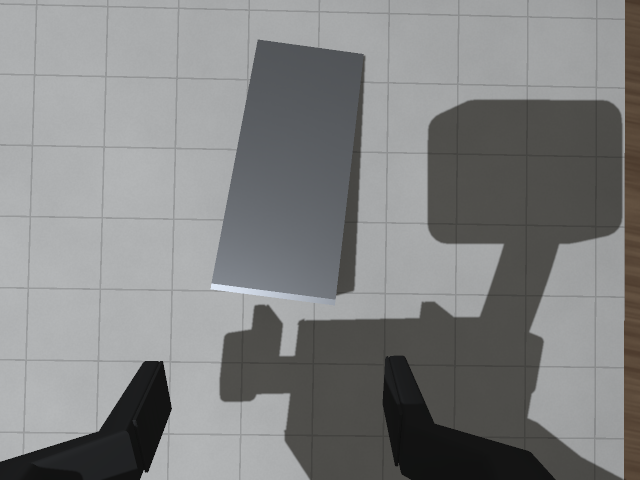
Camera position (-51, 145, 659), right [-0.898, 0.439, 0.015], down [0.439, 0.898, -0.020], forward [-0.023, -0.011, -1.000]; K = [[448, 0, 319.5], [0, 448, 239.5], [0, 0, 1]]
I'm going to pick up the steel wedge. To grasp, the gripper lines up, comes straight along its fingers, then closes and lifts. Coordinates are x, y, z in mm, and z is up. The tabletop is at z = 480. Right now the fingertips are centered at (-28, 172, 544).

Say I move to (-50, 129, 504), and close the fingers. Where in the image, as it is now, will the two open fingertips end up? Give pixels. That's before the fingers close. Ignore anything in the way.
(210, 210) and (368, 207)

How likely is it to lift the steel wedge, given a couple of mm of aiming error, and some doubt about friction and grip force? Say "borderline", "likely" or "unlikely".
borderline
